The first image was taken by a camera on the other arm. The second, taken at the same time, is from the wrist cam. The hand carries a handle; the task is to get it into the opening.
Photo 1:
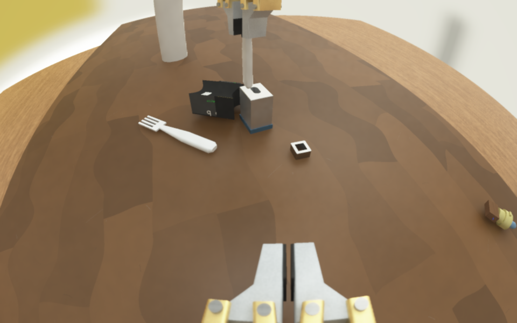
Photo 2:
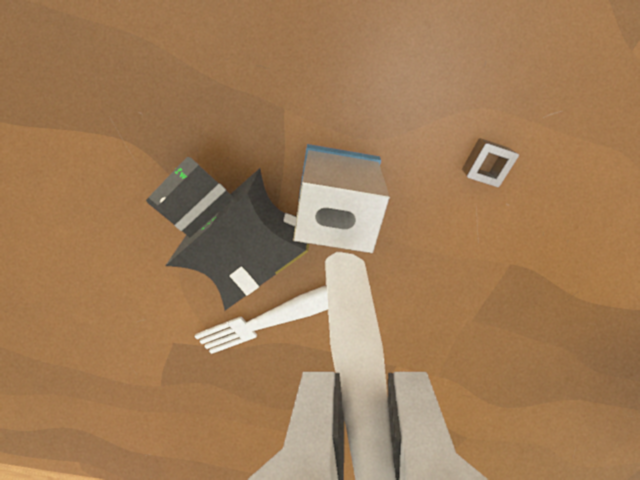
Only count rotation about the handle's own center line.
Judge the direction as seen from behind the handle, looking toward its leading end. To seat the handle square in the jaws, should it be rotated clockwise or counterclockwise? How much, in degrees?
18° counterclockwise
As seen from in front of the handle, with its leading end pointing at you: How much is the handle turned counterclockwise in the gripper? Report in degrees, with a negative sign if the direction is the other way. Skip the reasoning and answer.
18
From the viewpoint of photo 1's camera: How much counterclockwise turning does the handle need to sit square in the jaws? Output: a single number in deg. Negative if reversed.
18
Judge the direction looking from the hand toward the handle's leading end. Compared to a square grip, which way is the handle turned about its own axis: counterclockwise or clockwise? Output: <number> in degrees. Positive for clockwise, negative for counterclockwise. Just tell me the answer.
18
